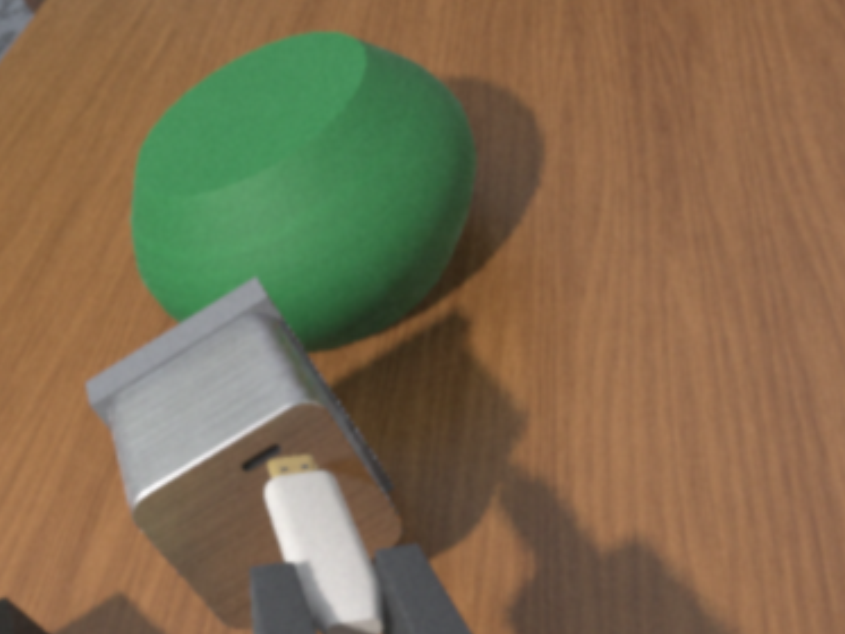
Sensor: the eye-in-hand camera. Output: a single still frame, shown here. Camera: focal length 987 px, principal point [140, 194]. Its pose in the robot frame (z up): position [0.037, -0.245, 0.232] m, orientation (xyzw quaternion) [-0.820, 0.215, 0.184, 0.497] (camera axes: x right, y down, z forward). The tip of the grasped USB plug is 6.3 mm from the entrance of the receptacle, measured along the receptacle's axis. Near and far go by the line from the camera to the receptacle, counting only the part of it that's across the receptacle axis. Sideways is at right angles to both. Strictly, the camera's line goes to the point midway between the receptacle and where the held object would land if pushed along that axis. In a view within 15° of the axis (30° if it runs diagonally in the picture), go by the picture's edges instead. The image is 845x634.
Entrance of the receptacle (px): [261, 458]
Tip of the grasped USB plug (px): [290, 461]
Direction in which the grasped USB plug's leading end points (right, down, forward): [-0.10, -0.38, 0.92]
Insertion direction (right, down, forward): [-0.17, -0.41, 0.89]
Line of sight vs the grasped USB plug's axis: 40 degrees
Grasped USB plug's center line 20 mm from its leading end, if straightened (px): [328, 542]
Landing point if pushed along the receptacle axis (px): [279, 439]
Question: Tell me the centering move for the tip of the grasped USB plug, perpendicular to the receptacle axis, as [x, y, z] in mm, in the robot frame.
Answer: [-4.9, 0.0, -1.5]
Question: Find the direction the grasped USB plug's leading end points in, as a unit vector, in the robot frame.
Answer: [0.04, 1.00, -0.07]
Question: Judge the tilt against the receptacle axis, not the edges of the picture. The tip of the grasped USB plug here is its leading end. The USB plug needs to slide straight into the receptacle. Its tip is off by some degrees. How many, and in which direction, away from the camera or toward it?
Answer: 4 degrees, away from the camera.
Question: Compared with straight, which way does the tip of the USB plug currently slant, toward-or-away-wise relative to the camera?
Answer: Away from the camera
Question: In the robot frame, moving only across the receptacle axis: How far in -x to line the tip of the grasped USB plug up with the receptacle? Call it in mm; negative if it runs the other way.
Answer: 4.9
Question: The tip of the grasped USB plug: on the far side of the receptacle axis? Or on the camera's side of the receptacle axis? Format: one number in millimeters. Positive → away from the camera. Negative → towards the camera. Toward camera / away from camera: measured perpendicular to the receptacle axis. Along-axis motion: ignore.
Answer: -2.3
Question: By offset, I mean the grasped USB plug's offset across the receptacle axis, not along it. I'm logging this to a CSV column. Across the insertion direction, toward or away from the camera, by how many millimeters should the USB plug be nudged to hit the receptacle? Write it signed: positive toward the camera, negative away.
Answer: -2.3
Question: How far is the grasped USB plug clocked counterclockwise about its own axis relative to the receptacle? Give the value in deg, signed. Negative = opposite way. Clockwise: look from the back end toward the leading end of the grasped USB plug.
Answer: -27
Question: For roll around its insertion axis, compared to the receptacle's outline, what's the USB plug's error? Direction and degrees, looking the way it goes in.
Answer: Clockwise 27°
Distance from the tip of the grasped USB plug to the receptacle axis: 5.1 mm
